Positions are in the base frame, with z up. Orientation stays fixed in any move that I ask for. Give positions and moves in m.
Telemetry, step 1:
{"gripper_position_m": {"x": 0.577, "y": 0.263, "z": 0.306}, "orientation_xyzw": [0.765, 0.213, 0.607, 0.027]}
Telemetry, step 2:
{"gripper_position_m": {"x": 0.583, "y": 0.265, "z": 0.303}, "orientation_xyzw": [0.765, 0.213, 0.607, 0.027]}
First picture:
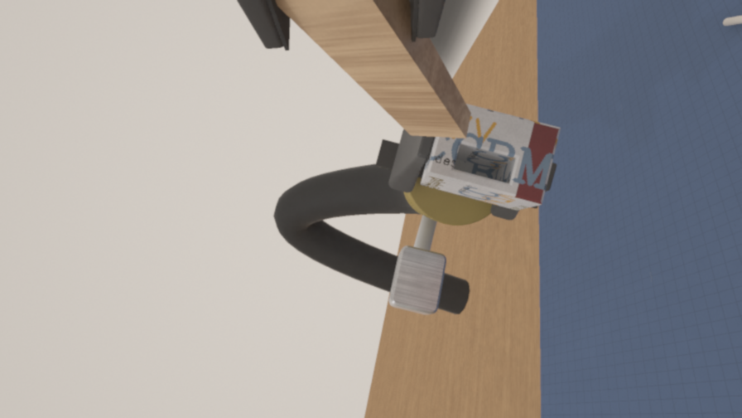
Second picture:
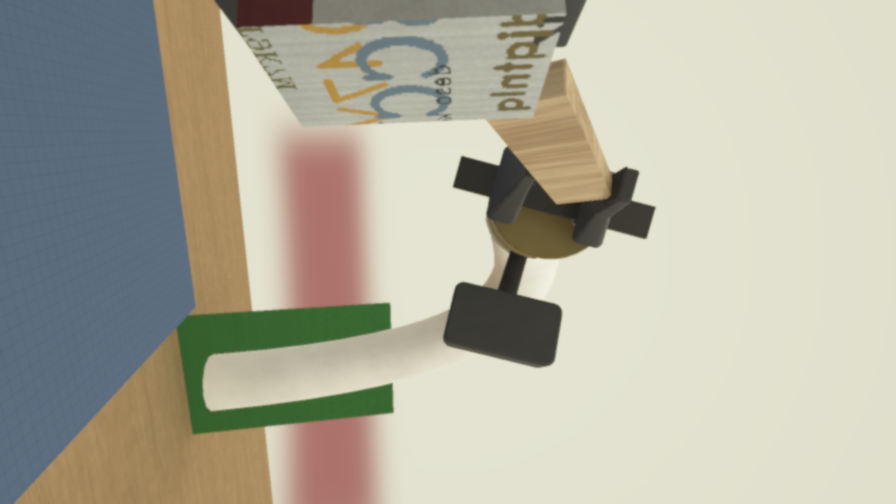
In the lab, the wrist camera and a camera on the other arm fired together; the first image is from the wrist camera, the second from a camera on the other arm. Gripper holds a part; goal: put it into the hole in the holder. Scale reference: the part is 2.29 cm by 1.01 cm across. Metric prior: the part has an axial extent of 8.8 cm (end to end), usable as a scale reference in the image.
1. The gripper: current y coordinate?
0.265 m

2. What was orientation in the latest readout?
[0.765, 0.213, 0.607, 0.027]

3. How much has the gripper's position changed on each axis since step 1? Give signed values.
{"x": 0.006, "y": 0.002, "z": -0.003}
